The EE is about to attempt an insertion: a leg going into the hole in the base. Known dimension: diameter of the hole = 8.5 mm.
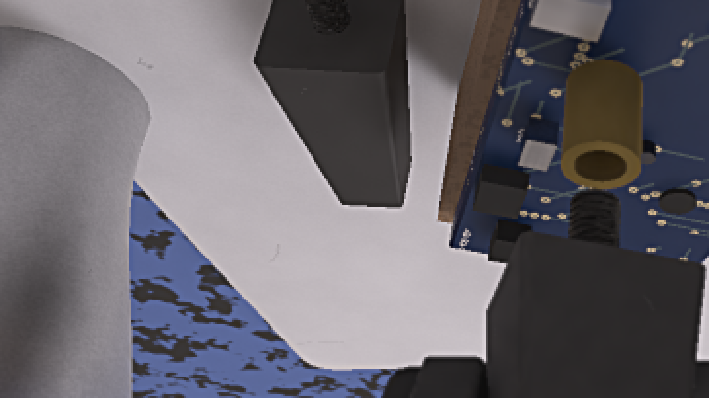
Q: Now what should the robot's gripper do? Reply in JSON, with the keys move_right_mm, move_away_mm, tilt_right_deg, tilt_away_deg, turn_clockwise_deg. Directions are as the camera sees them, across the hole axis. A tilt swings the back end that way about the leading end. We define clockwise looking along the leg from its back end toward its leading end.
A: {"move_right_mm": 0.4, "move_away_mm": 0.0, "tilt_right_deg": 0, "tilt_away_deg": 0, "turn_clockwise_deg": 0}
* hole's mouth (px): (600, 166)
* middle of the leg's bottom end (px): (596, 202)
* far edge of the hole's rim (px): (599, 181)
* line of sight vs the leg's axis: 56 degrees
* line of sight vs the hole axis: 54 degrees
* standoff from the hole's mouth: 6.8 mm
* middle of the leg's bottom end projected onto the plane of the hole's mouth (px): (597, 166)
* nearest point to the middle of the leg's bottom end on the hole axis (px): (598, 202)
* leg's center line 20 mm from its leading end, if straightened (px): (590, 317)
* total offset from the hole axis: 0.4 mm
